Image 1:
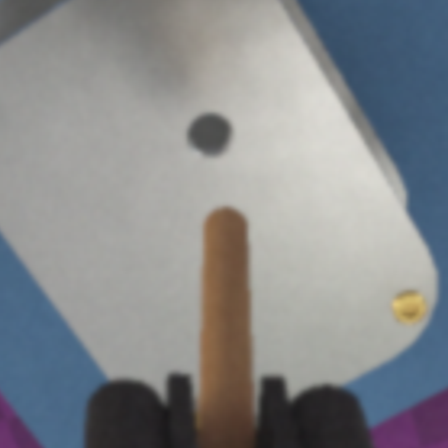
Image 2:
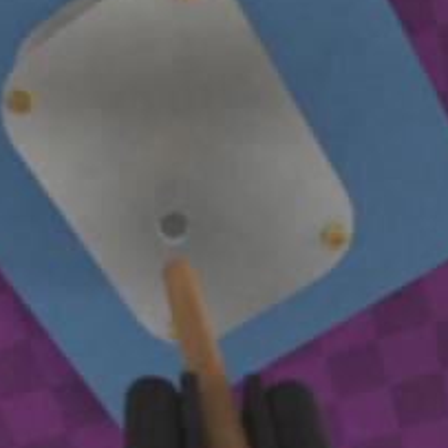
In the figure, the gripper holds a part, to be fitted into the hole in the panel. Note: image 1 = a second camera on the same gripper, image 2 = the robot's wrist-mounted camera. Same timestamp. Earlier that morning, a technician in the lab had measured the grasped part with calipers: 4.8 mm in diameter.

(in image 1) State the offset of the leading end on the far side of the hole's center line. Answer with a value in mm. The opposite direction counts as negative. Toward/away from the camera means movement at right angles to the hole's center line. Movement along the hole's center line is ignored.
1.4
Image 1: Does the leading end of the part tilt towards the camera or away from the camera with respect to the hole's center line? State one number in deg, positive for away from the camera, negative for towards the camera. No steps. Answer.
-1
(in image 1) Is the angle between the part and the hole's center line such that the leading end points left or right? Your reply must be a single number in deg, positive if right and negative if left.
3
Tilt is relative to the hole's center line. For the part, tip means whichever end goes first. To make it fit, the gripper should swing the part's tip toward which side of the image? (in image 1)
Left
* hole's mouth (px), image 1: (210, 135)
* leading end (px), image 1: (225, 227)
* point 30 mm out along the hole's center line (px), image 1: (220, 234)
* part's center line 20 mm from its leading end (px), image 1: (226, 314)
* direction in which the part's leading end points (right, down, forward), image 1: [0.07, -0.52, 0.85]
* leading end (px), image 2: (177, 273)
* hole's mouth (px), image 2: (174, 227)
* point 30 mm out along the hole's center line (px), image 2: (184, 293)
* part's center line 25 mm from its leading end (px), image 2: (195, 337)
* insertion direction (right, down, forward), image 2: [-0.01, -0.48, 0.88]
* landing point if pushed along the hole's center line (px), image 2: (169, 220)
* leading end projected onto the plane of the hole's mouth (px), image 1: (216, 146)
